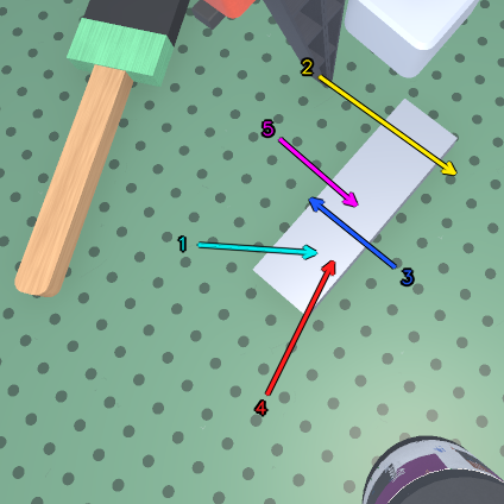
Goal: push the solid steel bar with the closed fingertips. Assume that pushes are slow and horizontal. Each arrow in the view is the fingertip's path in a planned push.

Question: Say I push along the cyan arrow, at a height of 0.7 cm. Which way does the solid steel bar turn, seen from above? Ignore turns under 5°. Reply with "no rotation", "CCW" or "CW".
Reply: CCW
